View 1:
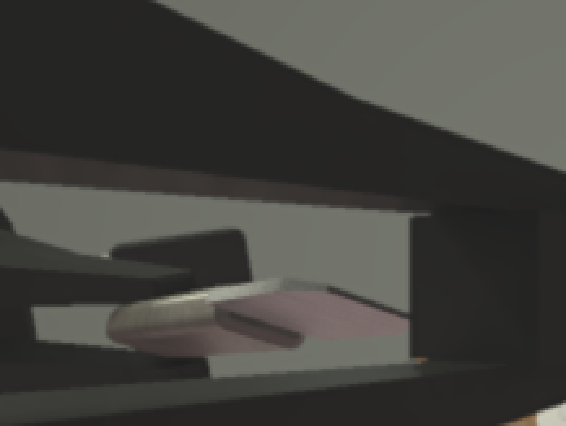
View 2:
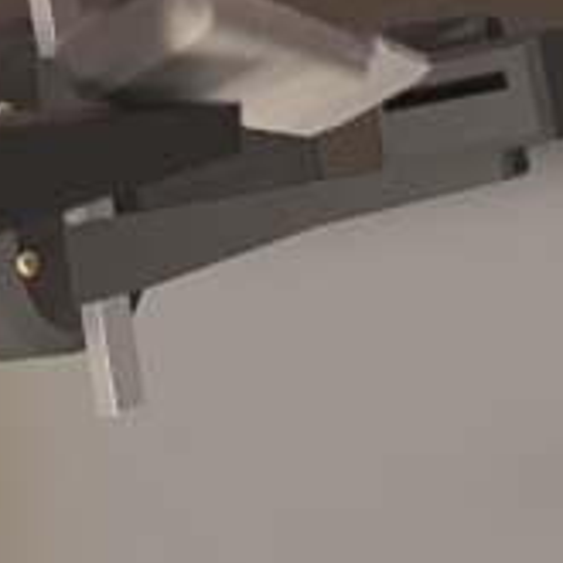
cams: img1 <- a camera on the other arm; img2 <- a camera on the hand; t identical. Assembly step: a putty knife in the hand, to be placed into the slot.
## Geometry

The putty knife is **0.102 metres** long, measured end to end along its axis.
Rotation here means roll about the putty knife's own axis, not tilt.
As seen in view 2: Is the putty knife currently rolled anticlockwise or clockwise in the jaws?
Anticlockwise
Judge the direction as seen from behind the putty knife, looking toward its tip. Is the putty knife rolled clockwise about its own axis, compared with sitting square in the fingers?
No
